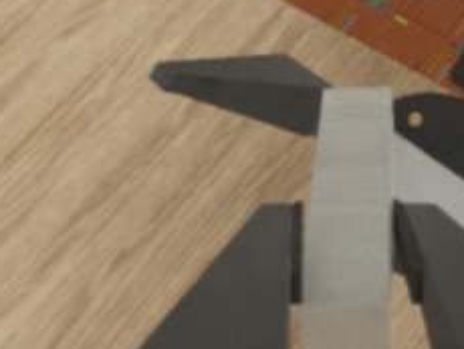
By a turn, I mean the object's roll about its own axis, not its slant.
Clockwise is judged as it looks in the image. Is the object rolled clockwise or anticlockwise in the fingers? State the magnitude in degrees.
6° anticlockwise
